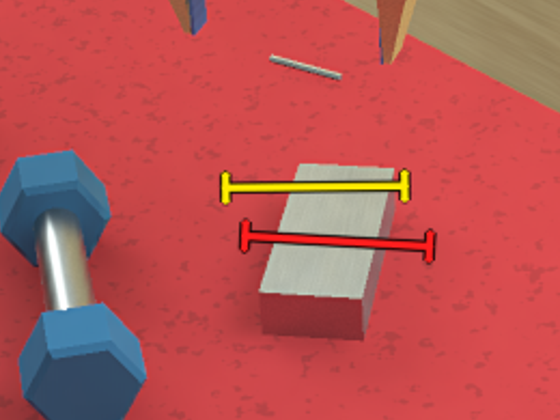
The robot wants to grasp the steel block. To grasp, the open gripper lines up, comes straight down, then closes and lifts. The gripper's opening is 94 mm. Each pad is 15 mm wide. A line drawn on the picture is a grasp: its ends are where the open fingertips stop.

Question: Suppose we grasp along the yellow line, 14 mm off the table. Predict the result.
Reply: It swings in the fingers, since they grip too far from its center of mass.
